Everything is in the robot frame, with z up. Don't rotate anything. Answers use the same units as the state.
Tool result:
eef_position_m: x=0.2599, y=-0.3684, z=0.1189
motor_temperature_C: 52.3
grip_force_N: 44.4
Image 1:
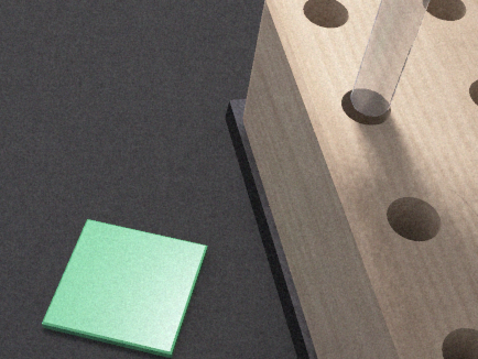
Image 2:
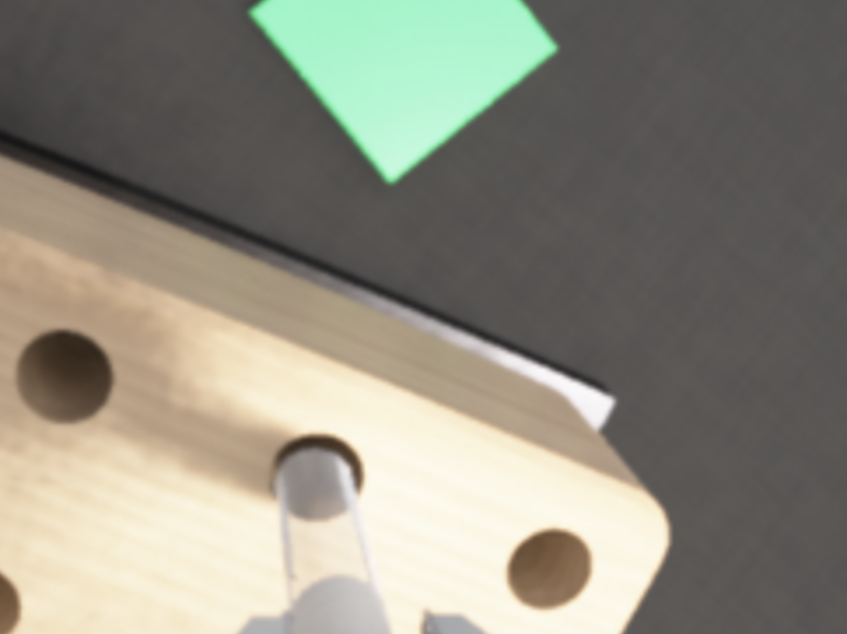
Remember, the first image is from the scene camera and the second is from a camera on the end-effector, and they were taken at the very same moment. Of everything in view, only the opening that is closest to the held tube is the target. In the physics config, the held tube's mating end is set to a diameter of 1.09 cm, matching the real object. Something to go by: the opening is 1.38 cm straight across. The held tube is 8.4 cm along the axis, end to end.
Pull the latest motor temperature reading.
52.3 C
